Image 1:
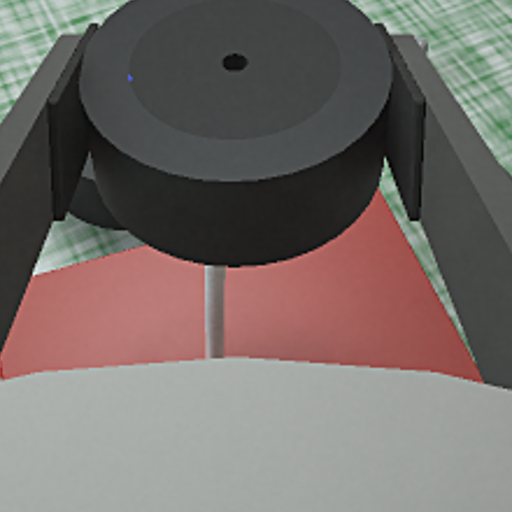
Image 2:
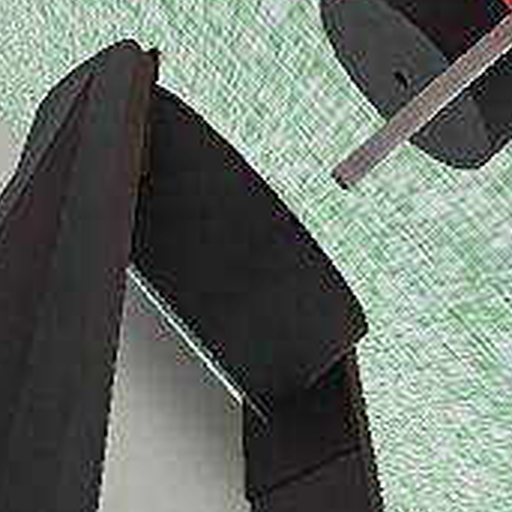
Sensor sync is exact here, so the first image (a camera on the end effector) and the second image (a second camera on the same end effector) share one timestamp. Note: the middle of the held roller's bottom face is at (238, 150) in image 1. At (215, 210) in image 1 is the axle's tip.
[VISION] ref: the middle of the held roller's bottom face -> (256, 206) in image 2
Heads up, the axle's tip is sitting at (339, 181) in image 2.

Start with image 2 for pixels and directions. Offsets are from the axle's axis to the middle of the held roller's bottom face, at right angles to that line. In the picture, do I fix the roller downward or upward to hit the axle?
Fix it downward in the picture.

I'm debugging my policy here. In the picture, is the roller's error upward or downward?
Upward

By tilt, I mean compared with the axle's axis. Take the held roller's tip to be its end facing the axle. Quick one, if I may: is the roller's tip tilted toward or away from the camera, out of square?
Toward

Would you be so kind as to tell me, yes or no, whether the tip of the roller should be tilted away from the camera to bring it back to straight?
Yes

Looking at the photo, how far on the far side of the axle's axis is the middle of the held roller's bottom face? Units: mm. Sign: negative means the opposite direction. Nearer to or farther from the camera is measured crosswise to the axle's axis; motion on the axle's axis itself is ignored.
2.0

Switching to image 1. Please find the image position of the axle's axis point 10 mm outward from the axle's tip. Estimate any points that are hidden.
(215, 173)

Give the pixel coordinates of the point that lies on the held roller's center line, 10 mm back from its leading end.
(236, 106)

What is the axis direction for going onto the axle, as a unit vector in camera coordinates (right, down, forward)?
[-0.02, 0.74, 0.67]

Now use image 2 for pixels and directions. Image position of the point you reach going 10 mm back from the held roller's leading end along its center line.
(204, 253)

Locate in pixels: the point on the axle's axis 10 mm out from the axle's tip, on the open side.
(288, 226)

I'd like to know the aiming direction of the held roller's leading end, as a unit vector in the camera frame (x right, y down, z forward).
[0.75, -0.66, 0.09]

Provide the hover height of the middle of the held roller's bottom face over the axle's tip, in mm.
11.1

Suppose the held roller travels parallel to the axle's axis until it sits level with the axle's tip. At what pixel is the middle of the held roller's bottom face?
(313, 157)

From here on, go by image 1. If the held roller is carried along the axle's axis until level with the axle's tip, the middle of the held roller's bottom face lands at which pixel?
(237, 191)
